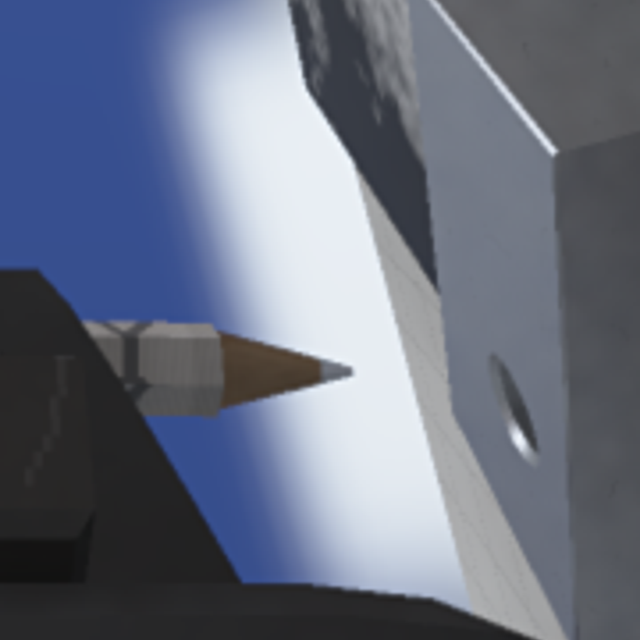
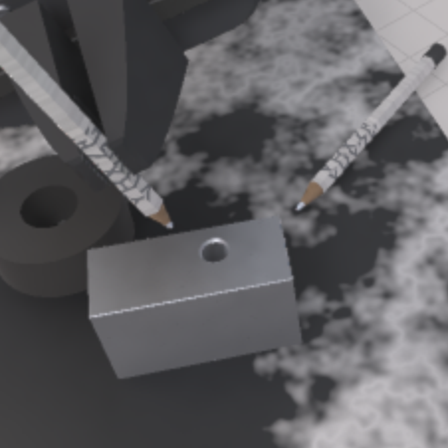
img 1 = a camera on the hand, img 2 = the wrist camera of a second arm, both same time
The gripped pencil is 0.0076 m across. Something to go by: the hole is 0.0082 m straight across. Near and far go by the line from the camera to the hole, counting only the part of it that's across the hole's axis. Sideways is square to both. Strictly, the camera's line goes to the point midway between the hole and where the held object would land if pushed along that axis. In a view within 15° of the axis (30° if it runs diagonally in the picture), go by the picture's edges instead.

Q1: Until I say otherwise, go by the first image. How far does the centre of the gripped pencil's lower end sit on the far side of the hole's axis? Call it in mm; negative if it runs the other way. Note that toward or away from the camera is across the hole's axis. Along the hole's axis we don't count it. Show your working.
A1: The first image: leading end at (352, 371), hole at (512, 408)
The second image: leading end at (171, 227), hole at (214, 250)
Let g be the gap along the axis, d the offset away from the first image's camera, and s the offset downward in the first image
s ≈ -6.2 mm
In the first image it looks 12.0 mm out along the axis: 0.97 g + 0.24 d + 0.01 s = 12.0
In the second image it looks -10.7 mm across the axis (right is positive): 0.76 d + 0.64 s = -10.7
Solving: g = 14.6 mm, d = -8.9 mm
=> -8.9

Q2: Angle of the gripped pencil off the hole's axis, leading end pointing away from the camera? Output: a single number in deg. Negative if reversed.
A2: +12
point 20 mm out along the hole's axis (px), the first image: (309, 464)
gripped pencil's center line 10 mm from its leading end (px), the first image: (244, 369)
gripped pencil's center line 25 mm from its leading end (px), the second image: (129, 182)
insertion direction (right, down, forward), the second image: [0.04, 0.61, 0.79]
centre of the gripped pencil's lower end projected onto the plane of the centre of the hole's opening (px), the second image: (180, 256)
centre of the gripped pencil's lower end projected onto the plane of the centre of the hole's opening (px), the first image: (507, 329)

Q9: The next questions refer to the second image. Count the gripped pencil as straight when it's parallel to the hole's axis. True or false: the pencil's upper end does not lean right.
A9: true

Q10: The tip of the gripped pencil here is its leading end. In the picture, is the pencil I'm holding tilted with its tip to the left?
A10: No
